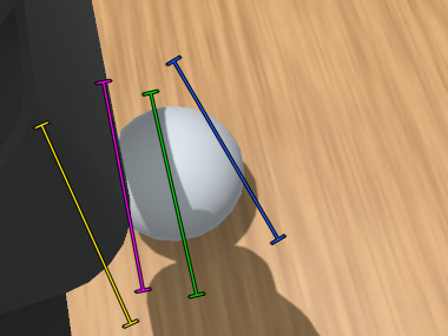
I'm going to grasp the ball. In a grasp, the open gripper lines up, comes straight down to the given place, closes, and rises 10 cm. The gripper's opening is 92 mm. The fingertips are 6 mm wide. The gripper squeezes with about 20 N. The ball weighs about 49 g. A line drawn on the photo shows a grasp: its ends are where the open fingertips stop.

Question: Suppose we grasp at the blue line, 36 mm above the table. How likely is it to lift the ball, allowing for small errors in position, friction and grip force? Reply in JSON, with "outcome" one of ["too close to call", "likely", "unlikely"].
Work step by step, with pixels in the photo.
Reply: Open fingertips: [173, 60] and [278, 239]
Way in: clear.
The fingers overlap it by 10 mm from their tips.
They meet a corner or a slope.
That's too steep for friction to hold.
Answer: {"outcome": "unlikely"}
